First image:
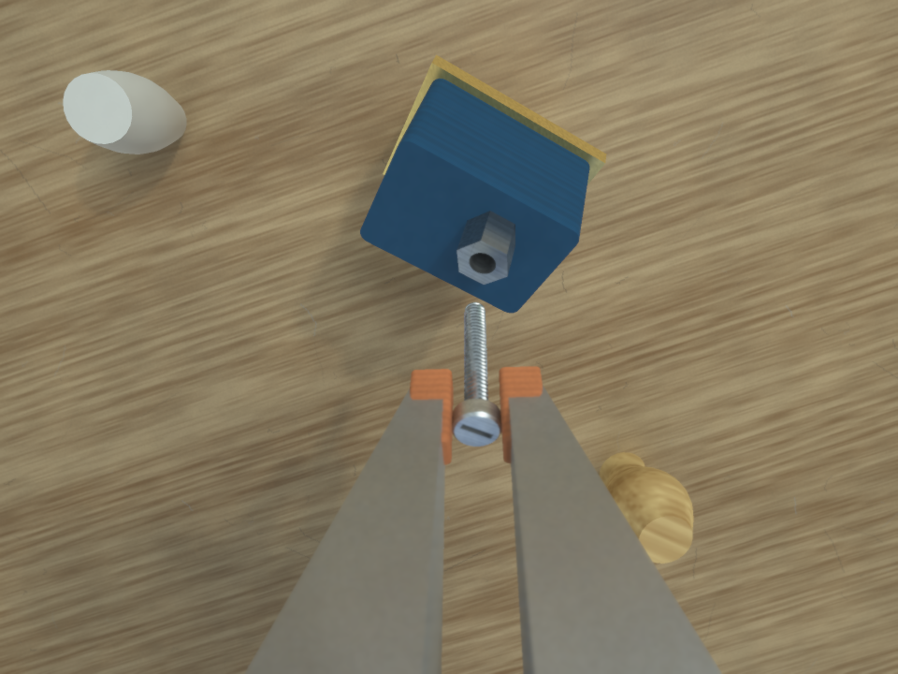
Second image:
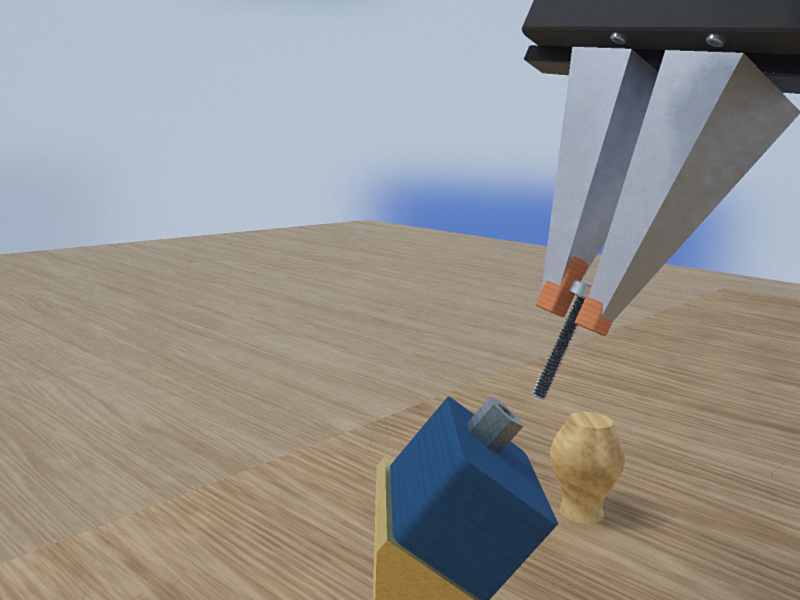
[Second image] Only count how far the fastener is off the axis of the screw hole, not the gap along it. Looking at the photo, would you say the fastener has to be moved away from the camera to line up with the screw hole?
No

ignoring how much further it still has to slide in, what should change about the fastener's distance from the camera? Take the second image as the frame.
make it closer

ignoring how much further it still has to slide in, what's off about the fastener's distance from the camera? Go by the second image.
it's too far

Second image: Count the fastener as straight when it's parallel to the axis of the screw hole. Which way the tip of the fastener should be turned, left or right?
It should be turned to the left.

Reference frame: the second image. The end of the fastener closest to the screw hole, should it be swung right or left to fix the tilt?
It should be swung left.

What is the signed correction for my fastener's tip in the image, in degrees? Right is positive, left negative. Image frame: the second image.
-16°

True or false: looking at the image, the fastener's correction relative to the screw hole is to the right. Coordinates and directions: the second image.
False

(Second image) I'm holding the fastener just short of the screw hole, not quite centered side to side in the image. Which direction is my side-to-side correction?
Leftward.

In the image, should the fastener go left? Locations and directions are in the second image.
Yes
